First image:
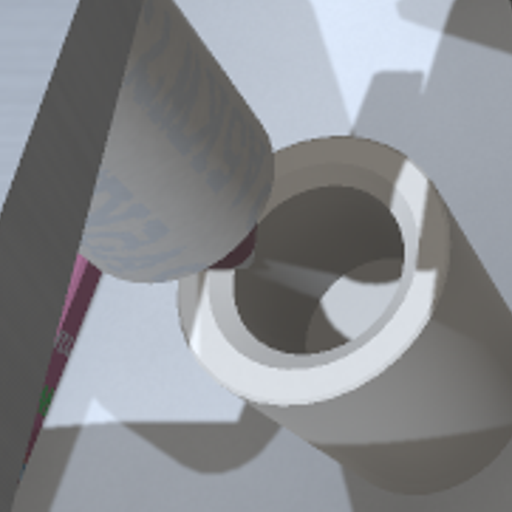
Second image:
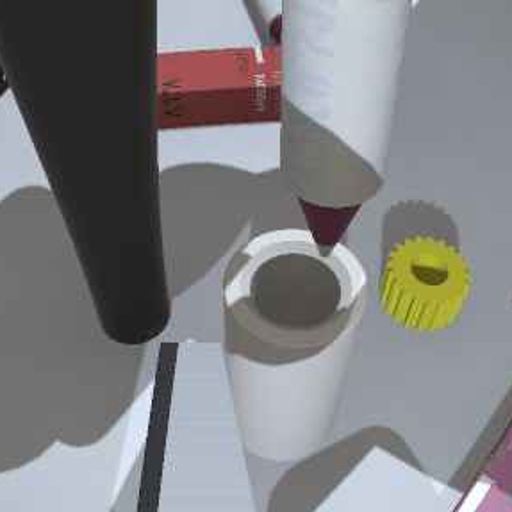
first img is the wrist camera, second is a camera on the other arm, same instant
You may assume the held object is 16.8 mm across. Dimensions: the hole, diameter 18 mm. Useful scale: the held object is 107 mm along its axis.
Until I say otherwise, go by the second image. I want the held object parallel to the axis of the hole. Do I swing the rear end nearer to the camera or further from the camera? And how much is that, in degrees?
1° nearer
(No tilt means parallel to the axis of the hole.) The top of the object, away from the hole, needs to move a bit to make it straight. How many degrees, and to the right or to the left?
2° to the right
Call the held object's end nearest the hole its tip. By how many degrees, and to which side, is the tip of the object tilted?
2° to the right
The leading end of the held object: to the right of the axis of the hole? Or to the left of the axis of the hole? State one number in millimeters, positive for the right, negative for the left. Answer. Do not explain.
4
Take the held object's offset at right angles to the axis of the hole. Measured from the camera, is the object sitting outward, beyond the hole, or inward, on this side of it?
Outward
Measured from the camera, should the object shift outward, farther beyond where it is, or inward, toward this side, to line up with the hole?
Inward
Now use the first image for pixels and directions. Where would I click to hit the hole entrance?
[314, 261]
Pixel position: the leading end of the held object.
[244, 260]
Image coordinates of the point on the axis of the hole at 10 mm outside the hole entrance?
[285, 231]
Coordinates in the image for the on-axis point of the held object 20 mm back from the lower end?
[178, 190]
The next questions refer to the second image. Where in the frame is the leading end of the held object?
[324, 254]
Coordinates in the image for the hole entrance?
[296, 283]
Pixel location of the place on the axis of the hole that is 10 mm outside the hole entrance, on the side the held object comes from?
[300, 251]
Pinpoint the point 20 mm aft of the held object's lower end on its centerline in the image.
[331, 176]
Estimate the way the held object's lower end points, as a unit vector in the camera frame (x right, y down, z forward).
[0.03, 0.51, 0.86]
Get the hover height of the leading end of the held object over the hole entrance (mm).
9
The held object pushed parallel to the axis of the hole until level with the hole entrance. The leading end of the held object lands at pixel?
[319, 283]
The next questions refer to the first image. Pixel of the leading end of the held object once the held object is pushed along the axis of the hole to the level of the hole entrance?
[273, 286]
